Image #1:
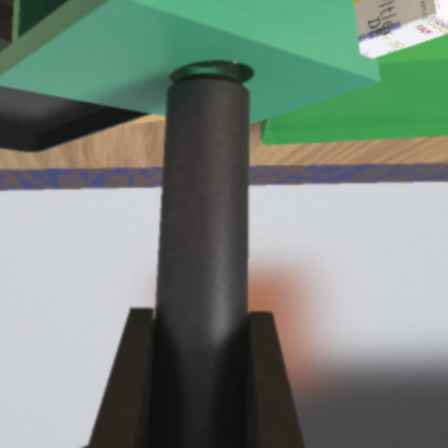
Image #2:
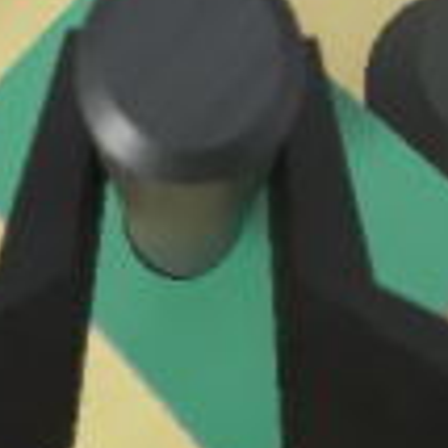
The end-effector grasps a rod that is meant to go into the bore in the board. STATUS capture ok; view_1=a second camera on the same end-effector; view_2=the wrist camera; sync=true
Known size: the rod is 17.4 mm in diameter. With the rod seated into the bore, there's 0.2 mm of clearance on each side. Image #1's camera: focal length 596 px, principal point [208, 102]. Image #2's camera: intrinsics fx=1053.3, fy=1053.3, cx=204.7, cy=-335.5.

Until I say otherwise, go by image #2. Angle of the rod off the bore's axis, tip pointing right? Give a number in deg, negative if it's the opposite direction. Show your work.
Tip at [186, 208]
50 mm back along its center line: [188, 150]
If it were straight, that would be at [151, 149]
The difference has a component of 36.8 px right
At about 9.26 px/mm, that's 36.8 / 9.26 = 4.0 mm
Its rear end leans asin(4.0 / 50) = 5° that way, so its tip points left
So: -5
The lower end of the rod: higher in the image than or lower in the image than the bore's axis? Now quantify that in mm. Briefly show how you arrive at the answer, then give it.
Tip at [186, 208], bore at [181, 211]
Gap along the axis ≈ 1.8 mm
Pushed straight in, it lands at [187, 210]
Its miss has a component of 0.6 px up in the image
Scale that way ≈ 7.54 px/mm
Offset = 0.6 / 7.54 = 0.1 mm
So: Higher, 0.1 mm
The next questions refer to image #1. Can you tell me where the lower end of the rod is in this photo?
[208, 84]
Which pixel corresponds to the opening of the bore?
[212, 75]
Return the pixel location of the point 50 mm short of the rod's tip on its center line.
[200, 339]
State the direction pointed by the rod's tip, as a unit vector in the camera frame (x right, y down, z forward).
[0.03, -0.95, 0.30]
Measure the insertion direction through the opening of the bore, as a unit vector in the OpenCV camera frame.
[-0.05, -0.95, 0.30]
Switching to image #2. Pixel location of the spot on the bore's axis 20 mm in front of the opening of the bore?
[169, 192]
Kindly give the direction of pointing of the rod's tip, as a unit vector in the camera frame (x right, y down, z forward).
[-0.02, 0.55, 0.83]
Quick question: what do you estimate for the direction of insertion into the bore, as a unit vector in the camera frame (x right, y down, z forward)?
[0.06, 0.56, 0.83]
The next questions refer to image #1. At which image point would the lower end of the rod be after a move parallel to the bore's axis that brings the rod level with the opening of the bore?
[208, 76]
